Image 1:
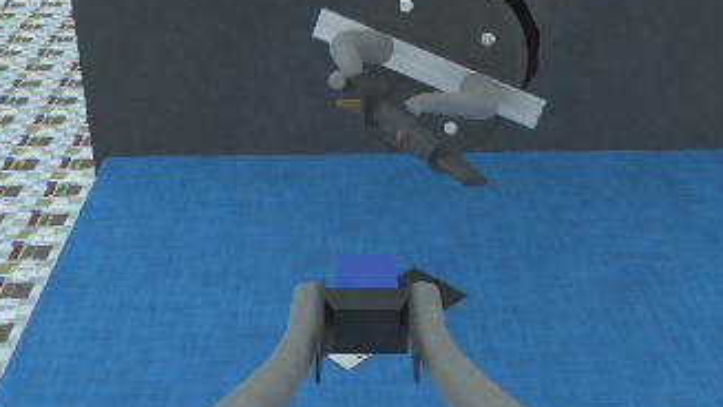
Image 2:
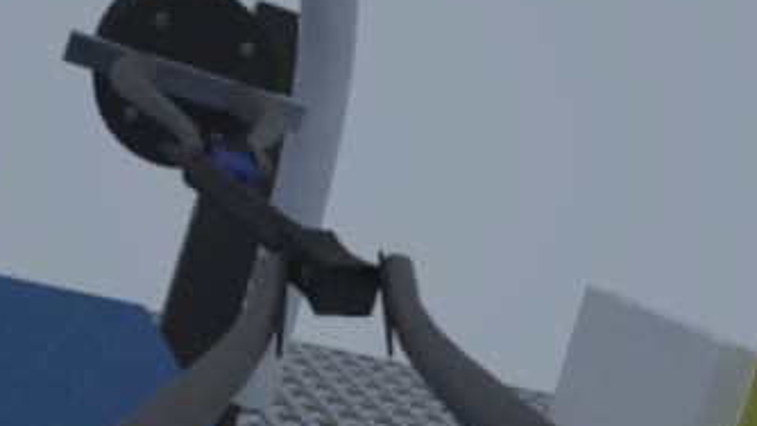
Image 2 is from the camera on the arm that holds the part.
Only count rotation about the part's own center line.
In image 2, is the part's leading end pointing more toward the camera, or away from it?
Away

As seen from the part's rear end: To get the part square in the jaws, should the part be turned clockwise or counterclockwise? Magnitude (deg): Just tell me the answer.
19° counterclockwise

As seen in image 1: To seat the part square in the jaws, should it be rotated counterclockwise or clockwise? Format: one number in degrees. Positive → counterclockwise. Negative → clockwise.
-19

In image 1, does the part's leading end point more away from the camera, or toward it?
Toward
